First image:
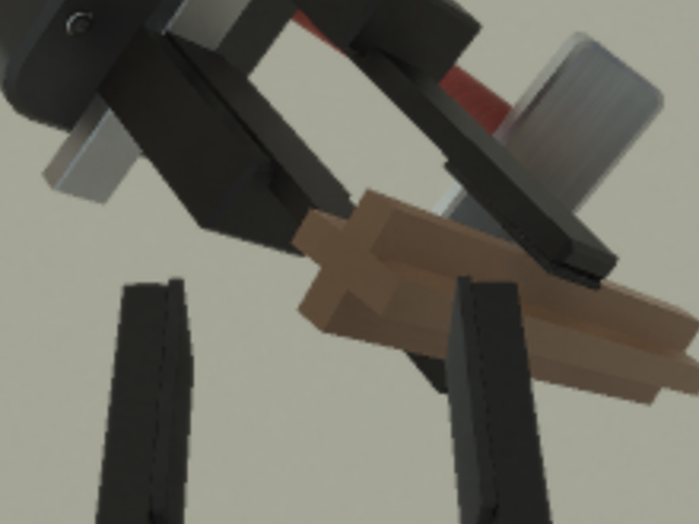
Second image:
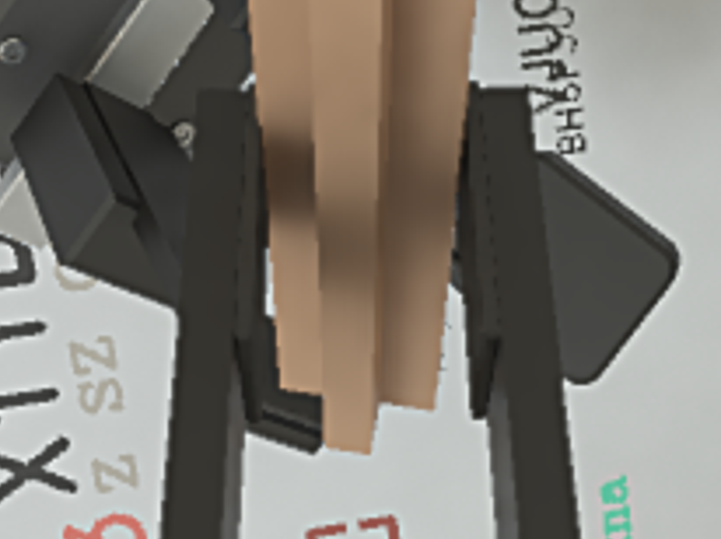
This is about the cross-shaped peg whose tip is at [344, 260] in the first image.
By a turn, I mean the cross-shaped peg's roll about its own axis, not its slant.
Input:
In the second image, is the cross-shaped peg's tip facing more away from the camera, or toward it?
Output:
away
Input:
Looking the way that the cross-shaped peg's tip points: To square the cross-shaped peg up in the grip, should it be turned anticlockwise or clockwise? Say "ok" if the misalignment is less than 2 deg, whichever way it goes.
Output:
anticlockwise
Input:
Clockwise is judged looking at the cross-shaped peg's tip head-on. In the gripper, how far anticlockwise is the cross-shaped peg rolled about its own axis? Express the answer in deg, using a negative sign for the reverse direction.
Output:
10.0
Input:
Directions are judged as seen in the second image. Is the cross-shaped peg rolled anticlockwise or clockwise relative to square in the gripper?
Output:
clockwise
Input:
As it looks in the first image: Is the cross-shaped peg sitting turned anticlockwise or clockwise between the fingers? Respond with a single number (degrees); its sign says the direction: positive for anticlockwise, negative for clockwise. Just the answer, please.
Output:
10.0
